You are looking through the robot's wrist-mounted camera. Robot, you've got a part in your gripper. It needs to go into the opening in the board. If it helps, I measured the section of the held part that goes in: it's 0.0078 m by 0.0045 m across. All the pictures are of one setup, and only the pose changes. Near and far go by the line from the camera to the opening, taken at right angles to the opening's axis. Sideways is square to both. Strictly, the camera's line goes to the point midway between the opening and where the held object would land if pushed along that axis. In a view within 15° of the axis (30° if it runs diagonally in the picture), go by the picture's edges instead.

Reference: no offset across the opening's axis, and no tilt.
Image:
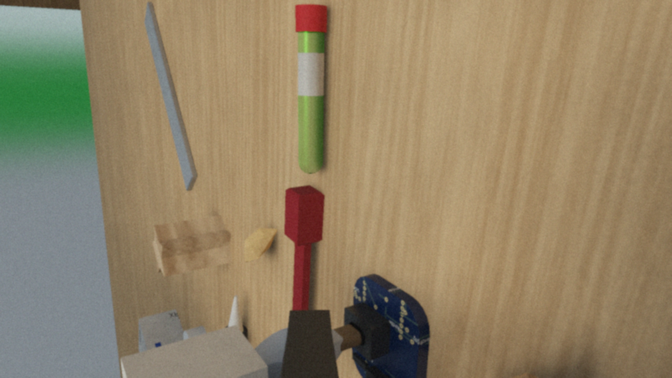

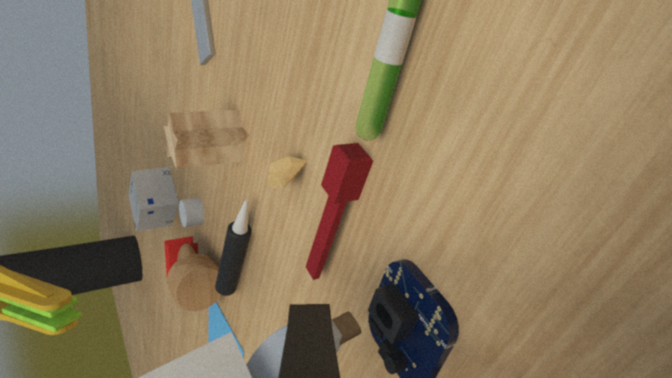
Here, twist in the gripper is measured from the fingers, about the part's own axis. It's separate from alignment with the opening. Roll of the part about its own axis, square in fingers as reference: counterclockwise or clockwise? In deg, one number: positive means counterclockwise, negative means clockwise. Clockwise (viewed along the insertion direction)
-21
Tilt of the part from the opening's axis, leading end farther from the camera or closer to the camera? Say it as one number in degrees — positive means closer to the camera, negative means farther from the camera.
15
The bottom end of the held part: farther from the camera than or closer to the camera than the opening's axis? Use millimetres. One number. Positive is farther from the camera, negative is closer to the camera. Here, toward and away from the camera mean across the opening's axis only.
-3.9
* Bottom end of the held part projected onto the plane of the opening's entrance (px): (389, 310)
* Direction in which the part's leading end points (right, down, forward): [0.87, -0.36, 0.33]
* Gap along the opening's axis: 13.0 mm

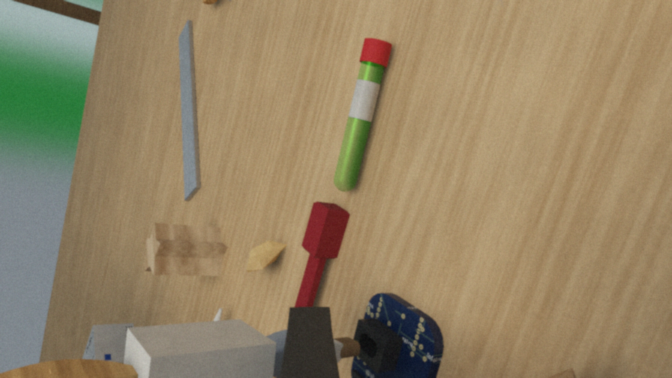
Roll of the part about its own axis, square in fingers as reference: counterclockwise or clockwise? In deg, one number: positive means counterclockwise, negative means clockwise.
11
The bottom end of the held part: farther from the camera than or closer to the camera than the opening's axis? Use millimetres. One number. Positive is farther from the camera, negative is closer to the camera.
0.2
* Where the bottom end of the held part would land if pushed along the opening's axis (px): (367, 344)
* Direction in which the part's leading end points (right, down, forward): [0.81, 0.09, 0.58]
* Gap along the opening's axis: 5.9 mm

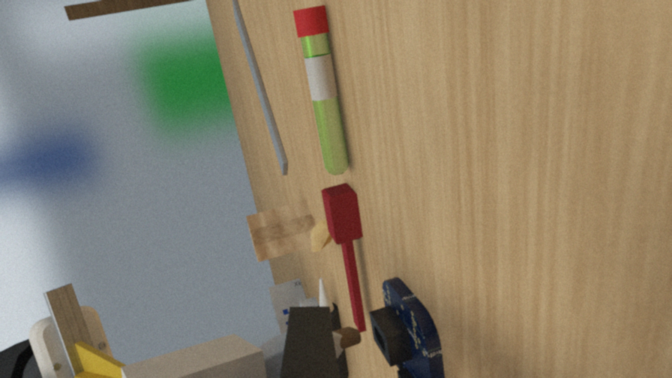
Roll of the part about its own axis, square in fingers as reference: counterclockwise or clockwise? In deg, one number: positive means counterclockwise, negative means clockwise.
18
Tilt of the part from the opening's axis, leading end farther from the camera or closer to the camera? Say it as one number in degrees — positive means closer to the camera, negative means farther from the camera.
-20
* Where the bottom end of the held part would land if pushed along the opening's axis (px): (376, 327)
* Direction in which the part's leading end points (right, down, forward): [0.85, -0.13, 0.52]
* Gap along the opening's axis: 7.1 mm

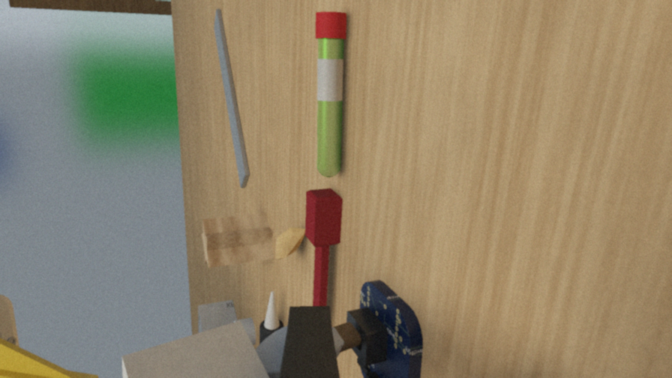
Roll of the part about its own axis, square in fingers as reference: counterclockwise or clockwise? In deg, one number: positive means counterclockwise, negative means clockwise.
-21
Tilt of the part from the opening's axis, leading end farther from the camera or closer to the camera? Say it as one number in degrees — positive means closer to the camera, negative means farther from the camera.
-9
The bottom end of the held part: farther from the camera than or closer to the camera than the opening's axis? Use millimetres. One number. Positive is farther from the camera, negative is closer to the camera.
-1.4
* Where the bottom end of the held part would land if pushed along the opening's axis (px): (356, 332)
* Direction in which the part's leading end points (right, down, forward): [0.83, -0.13, 0.54]
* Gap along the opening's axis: 0.9 mm

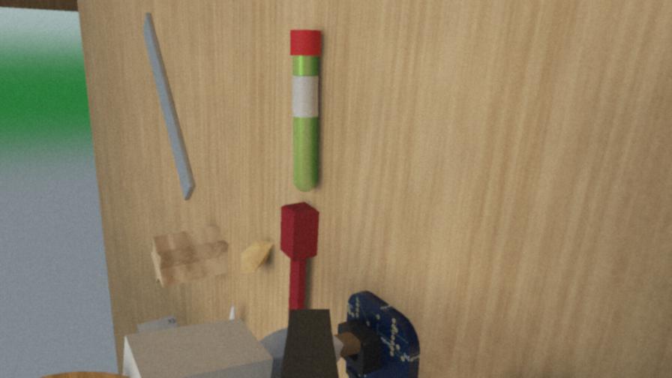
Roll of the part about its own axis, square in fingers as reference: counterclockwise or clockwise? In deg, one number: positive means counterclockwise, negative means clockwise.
0
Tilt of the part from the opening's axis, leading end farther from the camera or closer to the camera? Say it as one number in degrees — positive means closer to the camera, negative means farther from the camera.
-5
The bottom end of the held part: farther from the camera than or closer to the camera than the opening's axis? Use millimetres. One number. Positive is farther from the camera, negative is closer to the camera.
-5.6
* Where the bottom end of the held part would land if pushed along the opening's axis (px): (356, 341)
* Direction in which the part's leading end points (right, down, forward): [0.83, 0.01, 0.56]
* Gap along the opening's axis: 1.0 mm
